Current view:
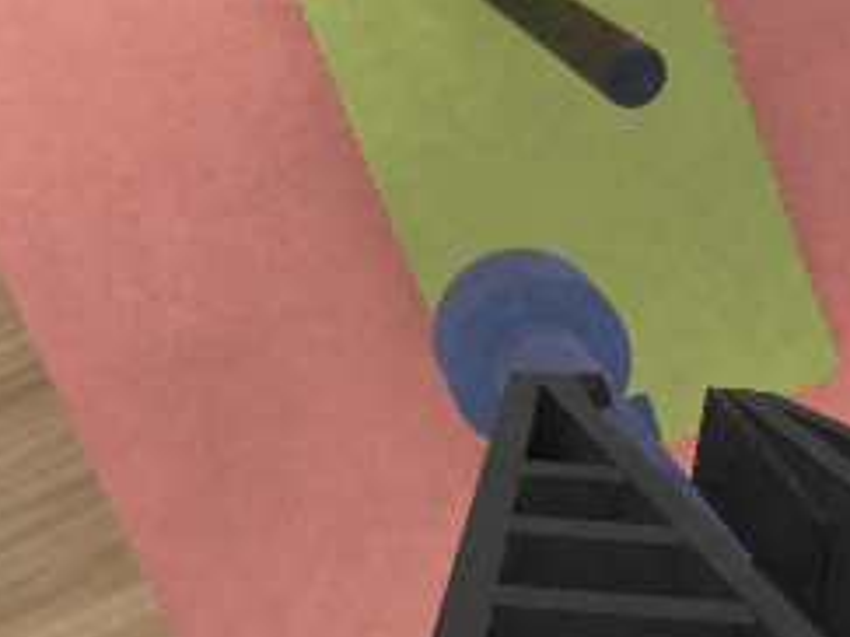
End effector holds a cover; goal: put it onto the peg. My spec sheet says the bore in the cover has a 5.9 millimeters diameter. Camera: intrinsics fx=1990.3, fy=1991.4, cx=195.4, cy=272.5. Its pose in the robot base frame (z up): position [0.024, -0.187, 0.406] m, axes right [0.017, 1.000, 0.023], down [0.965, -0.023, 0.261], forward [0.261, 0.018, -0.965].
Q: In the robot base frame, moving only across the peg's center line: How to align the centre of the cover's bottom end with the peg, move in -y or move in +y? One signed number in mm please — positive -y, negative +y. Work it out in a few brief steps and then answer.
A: Move right ≈ 8.7 mm, along [0.02, 1.00, 0.00]
Move down in the image ≈ -21.6 mm, along [1.00, -0.02, 0.00]
y: 8.7 × 1.0 + -21.6 × -0.02 = 9.1 mm
So: -9.1
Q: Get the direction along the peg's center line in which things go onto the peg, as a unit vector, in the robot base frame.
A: [0.00, 0.00, -1.00]
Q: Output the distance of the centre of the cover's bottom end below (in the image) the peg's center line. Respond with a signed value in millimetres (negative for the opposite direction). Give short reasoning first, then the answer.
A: Leading end at [517, 331], peg at [634, 76]
Gap along the axis ≈ 0.2 mm
Pushed straight on, it lands at [517, 330]
Its miss has a component of 253.9 px down in the image
Scale that way ≈ 11.76 px/mm
Offset = 253.9 / 11.76 = 21.6 mm
So: 21.6
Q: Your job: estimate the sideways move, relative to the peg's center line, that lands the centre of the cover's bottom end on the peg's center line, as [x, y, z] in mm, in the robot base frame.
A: [-21.4, 9.1, 0.0]
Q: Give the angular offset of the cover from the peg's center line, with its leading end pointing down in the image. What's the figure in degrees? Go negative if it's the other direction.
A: 1
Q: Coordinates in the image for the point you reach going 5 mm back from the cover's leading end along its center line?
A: [528, 348]
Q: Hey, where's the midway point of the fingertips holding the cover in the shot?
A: [626, 480]
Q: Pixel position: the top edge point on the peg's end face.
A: [636, 49]
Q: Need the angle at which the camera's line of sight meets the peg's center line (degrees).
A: 17 degrees
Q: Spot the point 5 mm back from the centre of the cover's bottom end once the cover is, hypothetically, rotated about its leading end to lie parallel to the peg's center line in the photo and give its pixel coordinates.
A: [528, 349]
